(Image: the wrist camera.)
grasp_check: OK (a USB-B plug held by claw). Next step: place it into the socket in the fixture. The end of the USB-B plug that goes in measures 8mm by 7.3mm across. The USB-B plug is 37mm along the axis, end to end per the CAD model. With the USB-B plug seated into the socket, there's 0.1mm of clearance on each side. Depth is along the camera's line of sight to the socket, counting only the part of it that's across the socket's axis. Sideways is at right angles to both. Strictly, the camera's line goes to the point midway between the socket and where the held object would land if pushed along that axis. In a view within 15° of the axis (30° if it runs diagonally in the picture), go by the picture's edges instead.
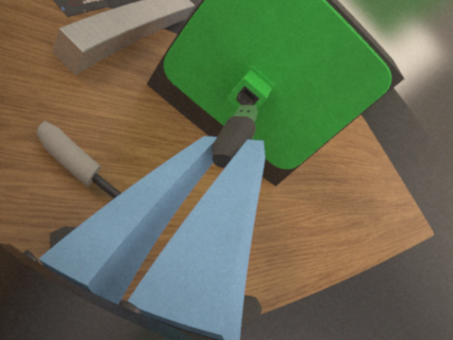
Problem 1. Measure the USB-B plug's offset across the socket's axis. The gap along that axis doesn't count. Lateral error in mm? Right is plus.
5 mm

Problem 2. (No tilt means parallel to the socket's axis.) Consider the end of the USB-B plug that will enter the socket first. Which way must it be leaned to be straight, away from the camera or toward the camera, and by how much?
Away from the camera, 5°

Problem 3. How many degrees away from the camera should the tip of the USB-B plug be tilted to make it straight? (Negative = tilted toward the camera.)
5°

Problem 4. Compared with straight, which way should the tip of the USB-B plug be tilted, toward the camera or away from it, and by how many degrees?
Away from the camera, 5°

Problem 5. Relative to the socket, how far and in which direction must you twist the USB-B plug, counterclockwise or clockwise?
Twist it 45° clockwise.

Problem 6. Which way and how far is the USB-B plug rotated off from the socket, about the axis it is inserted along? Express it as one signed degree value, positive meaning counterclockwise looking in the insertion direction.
+45°

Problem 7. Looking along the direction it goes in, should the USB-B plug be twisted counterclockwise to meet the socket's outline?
No.
